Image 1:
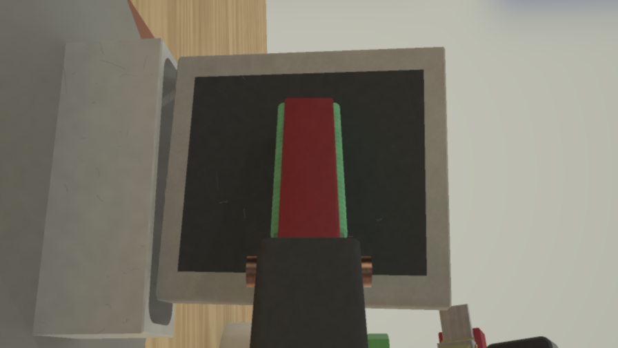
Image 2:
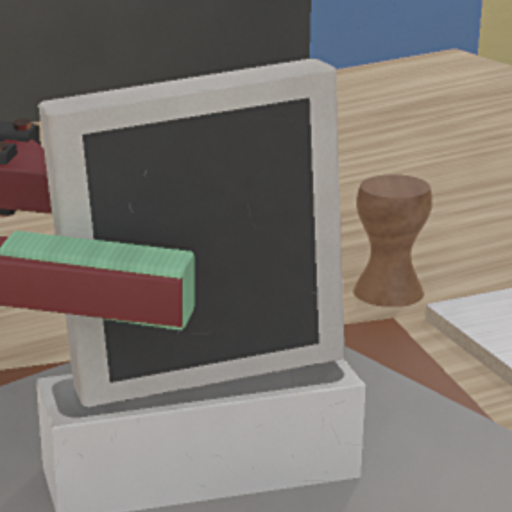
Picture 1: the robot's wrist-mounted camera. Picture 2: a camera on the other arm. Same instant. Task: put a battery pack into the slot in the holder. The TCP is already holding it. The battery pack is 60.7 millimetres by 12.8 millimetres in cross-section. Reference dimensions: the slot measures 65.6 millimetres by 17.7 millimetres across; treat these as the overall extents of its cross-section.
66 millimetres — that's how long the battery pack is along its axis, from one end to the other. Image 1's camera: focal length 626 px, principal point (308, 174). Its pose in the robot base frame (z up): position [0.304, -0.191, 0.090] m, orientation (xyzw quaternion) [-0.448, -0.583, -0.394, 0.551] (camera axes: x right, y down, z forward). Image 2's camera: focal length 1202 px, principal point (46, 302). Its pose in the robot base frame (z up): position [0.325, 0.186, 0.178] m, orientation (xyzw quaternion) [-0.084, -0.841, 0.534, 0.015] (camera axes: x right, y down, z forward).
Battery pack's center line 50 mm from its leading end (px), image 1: (378, 175)
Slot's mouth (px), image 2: (197, 380)
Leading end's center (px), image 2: (208, 371)
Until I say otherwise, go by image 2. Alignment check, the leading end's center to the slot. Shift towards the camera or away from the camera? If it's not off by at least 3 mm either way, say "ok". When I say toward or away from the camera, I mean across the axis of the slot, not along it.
ok
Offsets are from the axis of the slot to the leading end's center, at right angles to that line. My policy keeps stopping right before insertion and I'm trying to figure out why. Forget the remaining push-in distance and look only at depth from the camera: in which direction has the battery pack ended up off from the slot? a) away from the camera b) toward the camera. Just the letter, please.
a
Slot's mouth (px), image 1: (168, 188)
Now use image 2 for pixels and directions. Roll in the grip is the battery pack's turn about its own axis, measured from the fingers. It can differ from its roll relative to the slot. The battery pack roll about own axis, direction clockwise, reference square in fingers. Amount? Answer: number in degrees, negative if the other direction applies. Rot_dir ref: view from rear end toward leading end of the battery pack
-32
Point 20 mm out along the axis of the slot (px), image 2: (196, 301)
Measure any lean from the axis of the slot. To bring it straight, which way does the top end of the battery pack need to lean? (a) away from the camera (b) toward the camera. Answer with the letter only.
b
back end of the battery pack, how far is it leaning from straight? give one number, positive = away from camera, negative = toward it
+3°
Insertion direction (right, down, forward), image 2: [0.06, 0.90, 0.43]
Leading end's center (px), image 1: (175, 177)
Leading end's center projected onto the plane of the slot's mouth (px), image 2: (208, 379)
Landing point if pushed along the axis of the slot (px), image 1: (168, 177)
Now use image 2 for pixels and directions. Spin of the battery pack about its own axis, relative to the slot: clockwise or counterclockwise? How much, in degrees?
Counterclockwise, 1°
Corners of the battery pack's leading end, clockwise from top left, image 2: (72, 384), (325, 337), (347, 359), (83, 408)
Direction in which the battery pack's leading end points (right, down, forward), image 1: [-0.99, 0.01, 0.15]
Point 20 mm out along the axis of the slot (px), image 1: (248, 185)
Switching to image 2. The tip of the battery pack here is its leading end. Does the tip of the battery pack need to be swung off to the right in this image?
No.
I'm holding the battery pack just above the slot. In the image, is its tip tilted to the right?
Yes
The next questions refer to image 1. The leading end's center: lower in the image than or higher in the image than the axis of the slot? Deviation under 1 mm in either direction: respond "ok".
Higher
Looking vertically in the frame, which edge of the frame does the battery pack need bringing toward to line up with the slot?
The bottom edge
